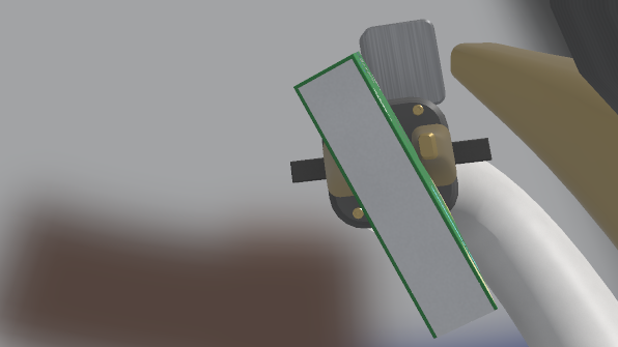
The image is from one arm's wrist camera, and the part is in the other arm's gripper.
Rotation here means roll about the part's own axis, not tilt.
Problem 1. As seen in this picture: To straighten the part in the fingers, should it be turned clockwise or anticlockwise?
Clockwise
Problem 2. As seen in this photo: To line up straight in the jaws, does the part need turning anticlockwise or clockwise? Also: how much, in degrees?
21° clockwise
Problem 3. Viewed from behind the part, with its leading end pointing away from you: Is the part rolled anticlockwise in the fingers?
No
